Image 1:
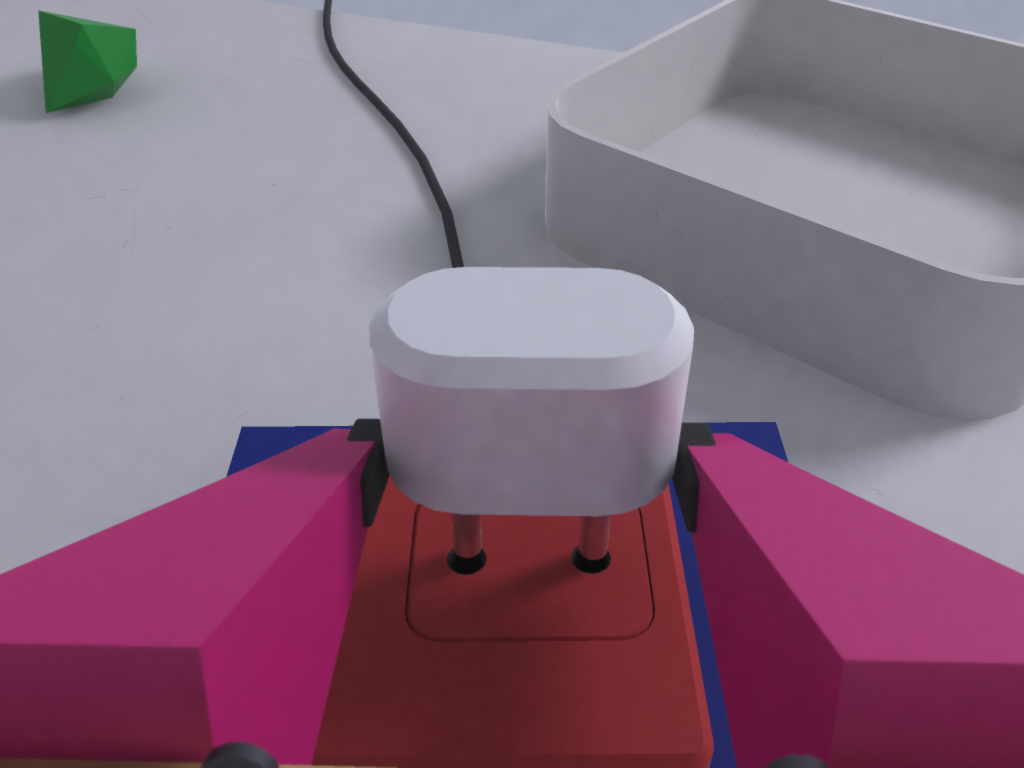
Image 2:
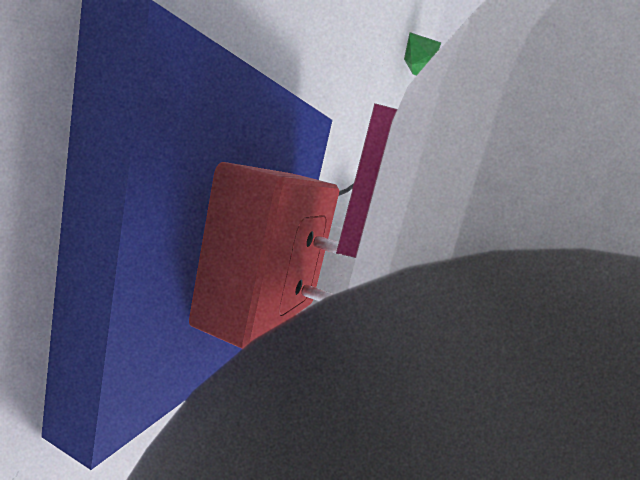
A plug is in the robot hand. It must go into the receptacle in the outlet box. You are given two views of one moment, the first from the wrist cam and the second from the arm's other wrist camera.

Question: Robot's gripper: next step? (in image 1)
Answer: It's lined up and straight, so push it straight in.
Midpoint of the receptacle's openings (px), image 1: (528, 558)
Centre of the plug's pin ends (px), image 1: (530, 549)
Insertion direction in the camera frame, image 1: [0.01, 0.75, 0.66]
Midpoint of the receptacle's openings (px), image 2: (304, 263)
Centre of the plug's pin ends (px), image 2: (309, 265)
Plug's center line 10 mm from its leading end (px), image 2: (334, 273)
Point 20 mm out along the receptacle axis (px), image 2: (354, 280)
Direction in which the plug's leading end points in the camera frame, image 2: [-0.91, -0.28, 0.31]
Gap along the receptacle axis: 2 mm
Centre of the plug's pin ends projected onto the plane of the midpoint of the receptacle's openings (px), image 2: (304, 263)
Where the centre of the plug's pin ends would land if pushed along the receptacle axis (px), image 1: (530, 557)
